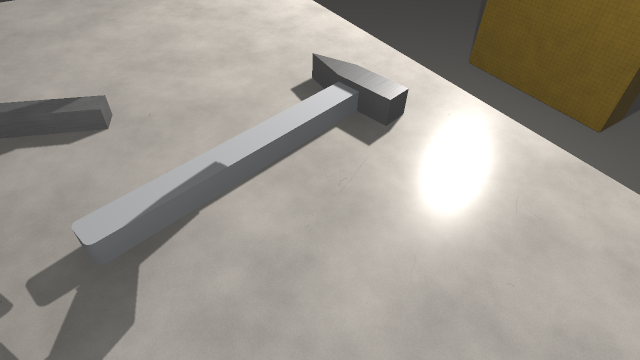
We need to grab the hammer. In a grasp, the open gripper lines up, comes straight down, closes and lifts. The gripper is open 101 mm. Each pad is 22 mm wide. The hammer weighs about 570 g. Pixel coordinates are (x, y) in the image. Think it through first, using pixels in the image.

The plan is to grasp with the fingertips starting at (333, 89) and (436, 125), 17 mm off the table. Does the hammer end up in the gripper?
Way in: a finger hits the hammer at (339, 74).
Answer: No.
